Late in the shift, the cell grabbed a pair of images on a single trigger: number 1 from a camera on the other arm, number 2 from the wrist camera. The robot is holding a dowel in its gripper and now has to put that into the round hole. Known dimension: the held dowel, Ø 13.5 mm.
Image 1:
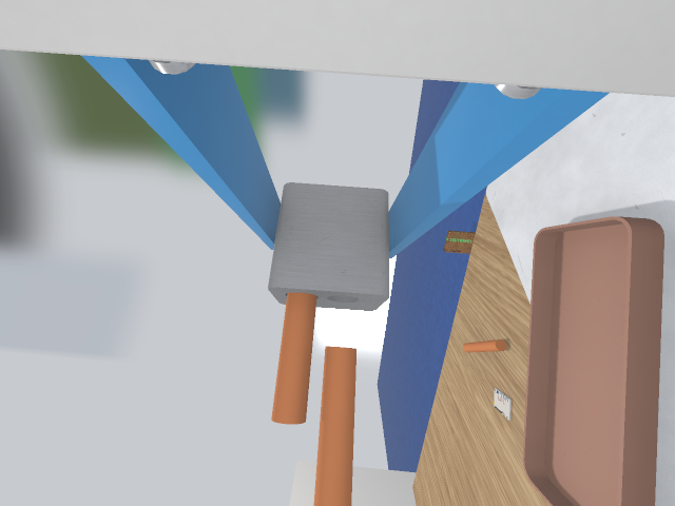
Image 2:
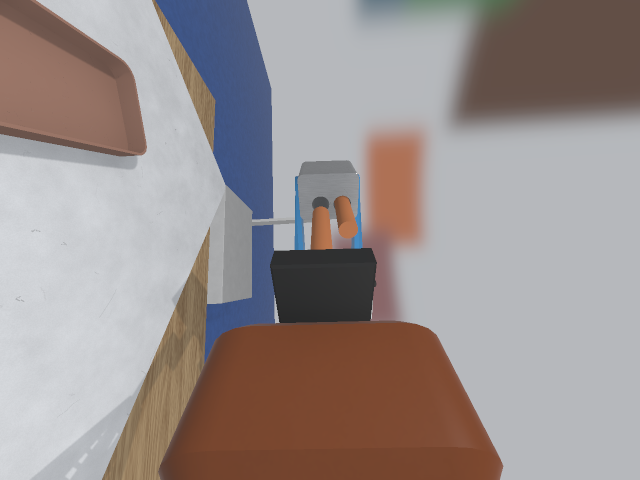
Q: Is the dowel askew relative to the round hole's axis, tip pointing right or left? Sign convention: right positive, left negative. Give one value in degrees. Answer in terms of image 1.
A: 0

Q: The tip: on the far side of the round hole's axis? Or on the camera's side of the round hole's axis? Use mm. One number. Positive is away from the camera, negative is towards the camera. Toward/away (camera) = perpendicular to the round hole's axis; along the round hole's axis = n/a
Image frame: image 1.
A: 0.0
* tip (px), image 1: (340, 347)
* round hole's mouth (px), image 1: (343, 299)
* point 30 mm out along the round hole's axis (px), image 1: (339, 370)
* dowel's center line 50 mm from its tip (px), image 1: (333, 492)
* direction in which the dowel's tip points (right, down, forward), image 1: [0.07, -0.93, 0.36]
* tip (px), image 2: (320, 214)
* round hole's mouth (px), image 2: (320, 204)
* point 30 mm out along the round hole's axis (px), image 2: (320, 219)
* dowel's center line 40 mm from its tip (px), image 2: (321, 239)
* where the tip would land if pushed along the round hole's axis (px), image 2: (320, 204)
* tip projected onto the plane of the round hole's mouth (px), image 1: (343, 299)
